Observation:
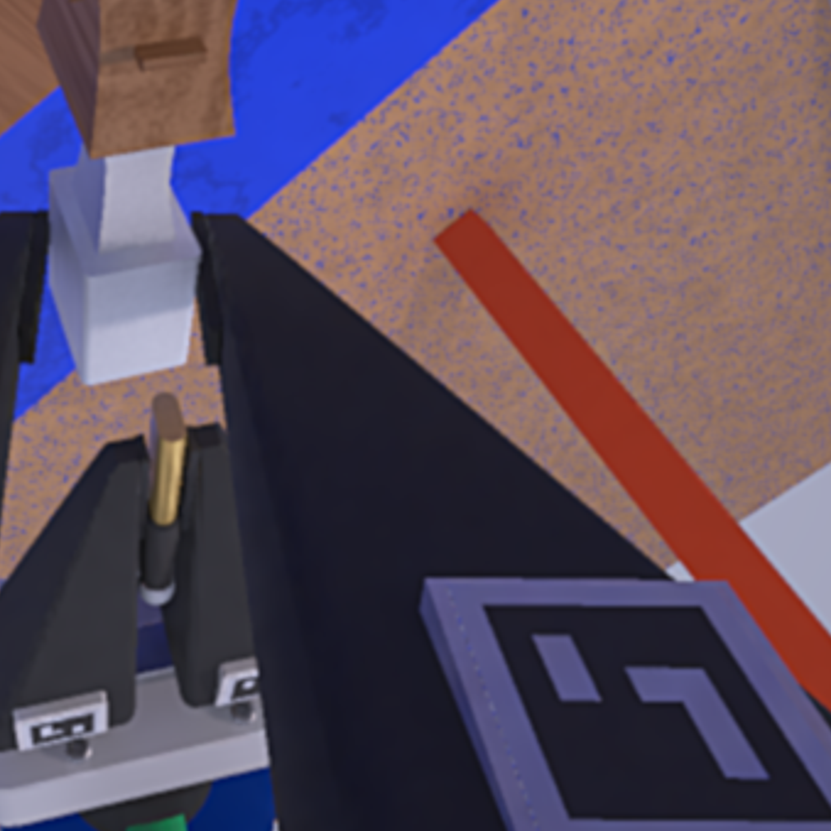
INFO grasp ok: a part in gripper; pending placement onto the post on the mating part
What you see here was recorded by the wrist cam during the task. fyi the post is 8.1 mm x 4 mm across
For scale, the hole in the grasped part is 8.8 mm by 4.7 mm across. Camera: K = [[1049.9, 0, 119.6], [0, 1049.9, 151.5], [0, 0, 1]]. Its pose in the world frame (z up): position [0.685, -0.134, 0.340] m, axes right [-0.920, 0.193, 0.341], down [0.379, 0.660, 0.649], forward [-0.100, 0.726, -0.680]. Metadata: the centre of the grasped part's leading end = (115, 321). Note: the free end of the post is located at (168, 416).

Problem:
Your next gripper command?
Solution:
Swing the part's back end 5° closer to the camera, pivoting on its leading end. Twist it 5° clockwise, as seen from its back end. Shift the part 7.9 mm right and 1.0 mm farther from the camera. Then guide it straight on.
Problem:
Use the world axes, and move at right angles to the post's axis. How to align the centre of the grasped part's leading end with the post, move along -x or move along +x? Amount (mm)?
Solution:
-x, 7.4 mm
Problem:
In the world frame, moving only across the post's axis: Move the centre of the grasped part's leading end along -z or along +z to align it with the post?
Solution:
+z
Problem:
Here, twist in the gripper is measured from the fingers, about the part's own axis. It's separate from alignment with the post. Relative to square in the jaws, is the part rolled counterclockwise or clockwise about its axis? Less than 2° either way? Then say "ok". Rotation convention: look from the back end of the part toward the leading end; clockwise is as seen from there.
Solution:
Counterclockwise
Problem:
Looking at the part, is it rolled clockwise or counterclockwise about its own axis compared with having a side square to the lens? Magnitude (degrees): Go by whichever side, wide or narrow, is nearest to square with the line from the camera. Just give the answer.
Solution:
Counterclockwise, 19°
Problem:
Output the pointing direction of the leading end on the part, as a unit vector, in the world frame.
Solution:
[0.25, 0.97, 0.02]
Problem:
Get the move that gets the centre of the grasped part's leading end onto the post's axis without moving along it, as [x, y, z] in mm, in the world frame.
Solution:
[-7.4, 1.7, 2.2]
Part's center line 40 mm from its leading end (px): (130, 65)
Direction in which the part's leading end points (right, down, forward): [-0.04, 0.75, 0.66]
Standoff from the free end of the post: 24.3 mm
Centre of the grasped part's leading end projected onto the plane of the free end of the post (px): (113, 419)
